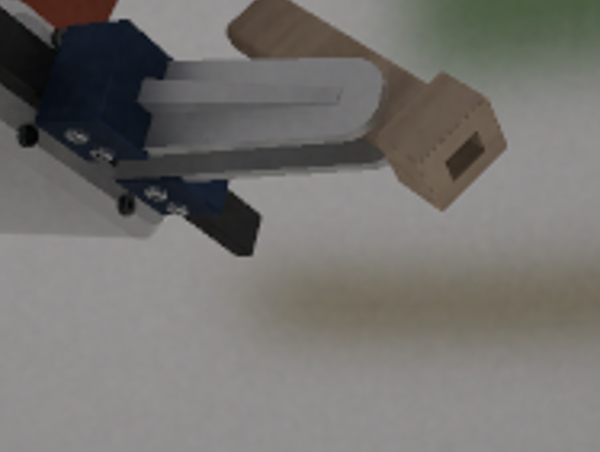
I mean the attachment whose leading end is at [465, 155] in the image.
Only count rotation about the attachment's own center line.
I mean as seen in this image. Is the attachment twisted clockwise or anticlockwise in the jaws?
clockwise
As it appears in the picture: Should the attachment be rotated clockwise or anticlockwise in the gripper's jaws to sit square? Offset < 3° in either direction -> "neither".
anticlockwise
